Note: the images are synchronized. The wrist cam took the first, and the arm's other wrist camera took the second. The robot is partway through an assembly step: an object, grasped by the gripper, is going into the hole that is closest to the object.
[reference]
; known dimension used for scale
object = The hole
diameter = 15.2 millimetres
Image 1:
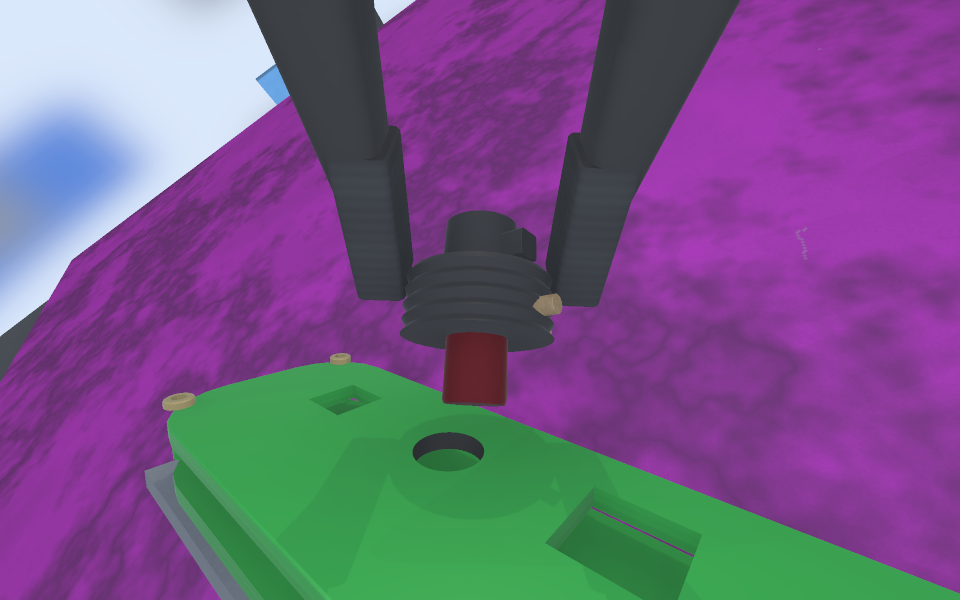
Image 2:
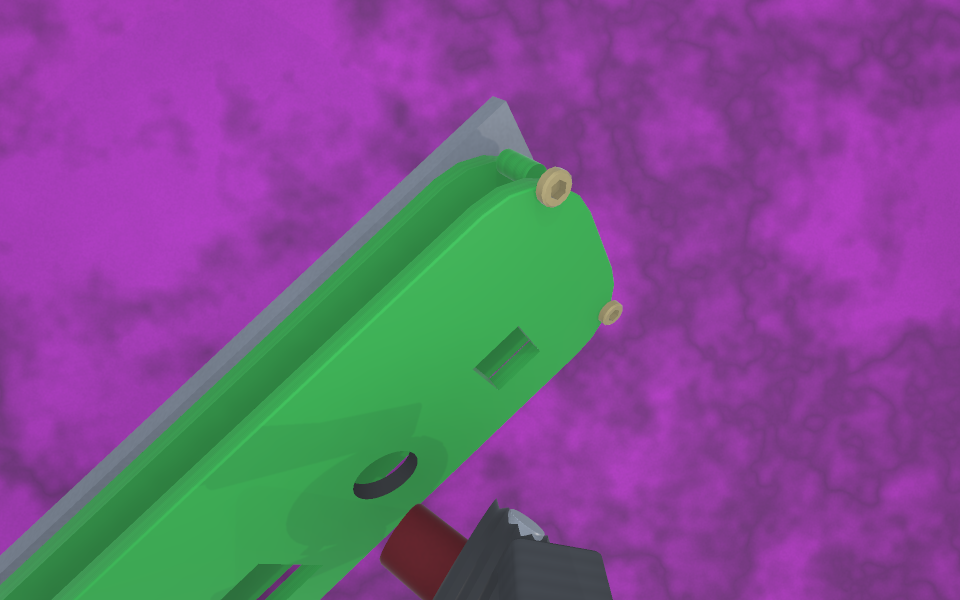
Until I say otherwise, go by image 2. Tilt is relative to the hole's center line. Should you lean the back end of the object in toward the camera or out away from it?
toward
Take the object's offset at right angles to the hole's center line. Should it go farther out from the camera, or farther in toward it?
Farther in toward the camera, 4.7 mm.
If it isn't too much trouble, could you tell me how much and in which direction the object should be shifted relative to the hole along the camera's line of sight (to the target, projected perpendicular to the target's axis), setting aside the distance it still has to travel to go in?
4.7 mm toward the camera
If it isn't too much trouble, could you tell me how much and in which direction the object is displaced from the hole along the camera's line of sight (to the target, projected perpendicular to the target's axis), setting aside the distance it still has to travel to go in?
4.7 mm away from the camera
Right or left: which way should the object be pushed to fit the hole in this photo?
It should be pushed to the right.
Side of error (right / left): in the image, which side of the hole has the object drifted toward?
Left
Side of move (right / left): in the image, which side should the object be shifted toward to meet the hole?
Right
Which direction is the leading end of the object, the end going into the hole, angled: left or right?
left
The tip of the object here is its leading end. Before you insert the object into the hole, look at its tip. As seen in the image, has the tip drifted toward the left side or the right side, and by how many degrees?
The left side, 25 degrees
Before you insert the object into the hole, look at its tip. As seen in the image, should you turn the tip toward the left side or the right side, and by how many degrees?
The right side, 25 degrees
